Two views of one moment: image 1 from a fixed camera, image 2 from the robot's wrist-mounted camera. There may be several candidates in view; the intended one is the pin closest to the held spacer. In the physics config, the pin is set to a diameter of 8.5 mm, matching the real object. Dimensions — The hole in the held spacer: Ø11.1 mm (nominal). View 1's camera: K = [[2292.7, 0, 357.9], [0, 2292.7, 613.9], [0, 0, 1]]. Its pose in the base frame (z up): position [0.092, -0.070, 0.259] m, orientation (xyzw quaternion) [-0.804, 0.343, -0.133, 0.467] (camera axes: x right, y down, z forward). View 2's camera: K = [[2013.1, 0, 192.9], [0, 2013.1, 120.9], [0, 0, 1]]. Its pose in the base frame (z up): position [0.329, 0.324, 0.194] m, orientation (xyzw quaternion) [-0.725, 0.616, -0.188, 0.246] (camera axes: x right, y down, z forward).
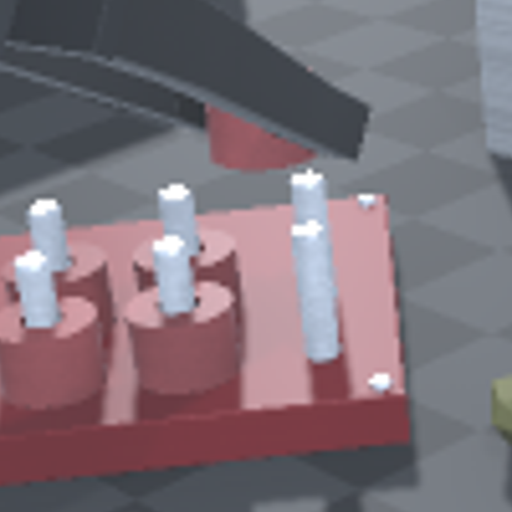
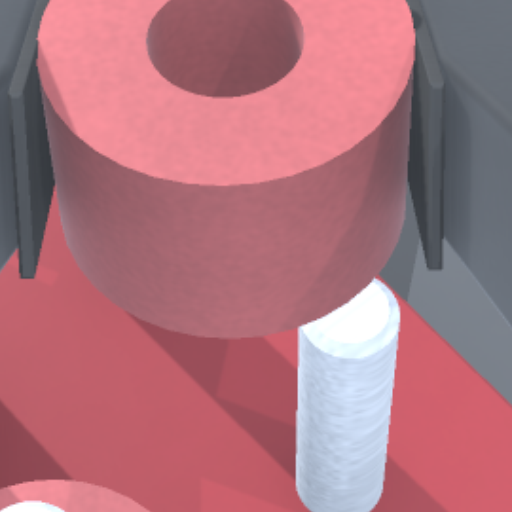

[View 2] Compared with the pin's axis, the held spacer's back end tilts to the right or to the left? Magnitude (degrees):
1° left
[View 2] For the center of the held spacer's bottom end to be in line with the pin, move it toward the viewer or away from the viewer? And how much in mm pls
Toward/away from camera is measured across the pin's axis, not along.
1 mm away
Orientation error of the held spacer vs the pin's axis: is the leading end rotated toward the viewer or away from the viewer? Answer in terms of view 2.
Toward
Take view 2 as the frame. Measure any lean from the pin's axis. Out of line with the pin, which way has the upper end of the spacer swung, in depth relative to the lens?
Away from the lens
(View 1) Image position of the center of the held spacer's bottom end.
(266, 154)
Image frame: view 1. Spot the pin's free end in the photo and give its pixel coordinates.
(307, 229)
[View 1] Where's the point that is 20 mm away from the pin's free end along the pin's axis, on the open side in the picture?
(297, 149)
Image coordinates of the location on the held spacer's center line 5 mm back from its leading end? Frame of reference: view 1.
(264, 133)
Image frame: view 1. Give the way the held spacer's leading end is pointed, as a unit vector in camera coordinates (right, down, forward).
[0.06, 0.88, 0.47]
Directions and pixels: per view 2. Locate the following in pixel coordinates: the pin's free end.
(350, 308)
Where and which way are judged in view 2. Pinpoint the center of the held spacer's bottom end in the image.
(232, 198)
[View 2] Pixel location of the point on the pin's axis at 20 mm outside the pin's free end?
(358, 174)
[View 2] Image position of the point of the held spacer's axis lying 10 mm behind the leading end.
(228, 112)
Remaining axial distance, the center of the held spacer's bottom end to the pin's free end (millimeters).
18 mm
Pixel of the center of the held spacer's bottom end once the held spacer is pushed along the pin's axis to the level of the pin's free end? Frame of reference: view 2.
(235, 315)
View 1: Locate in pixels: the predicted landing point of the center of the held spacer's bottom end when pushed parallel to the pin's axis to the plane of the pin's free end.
(275, 223)
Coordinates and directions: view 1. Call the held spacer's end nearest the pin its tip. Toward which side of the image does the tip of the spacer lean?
Left
